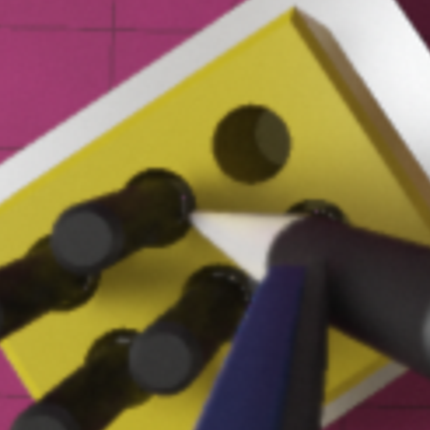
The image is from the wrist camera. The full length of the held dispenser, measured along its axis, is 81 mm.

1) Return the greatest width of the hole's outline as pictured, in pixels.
81
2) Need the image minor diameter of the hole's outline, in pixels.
79
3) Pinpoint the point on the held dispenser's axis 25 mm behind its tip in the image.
(250, 239)
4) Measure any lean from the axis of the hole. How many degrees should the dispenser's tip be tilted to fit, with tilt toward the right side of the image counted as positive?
21°
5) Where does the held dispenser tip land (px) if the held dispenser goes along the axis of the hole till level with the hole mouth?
(226, 201)
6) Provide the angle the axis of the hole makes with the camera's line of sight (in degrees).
8
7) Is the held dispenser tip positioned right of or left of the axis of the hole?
Left
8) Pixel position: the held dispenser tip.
(196, 218)
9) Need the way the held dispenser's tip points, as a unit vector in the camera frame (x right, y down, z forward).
[-0.35, 0.07, 0.93]
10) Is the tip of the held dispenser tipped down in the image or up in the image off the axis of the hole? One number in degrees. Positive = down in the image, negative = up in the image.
1
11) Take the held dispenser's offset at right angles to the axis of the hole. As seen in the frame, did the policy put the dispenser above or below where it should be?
Below
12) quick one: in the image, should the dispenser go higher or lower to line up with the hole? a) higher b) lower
a
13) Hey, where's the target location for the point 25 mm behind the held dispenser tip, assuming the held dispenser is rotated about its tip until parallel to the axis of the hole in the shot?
(149, 243)
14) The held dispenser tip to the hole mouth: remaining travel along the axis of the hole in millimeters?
Hard to tell from nearly end-on: probably 8 to 26 mm. A look from the side would help.
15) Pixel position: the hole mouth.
(251, 144)
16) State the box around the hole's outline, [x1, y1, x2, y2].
[211, 104, 291, 184]
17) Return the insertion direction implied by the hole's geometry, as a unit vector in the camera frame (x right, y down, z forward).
[0.01, 0.07, 1.00]
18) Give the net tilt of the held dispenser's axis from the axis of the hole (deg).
21
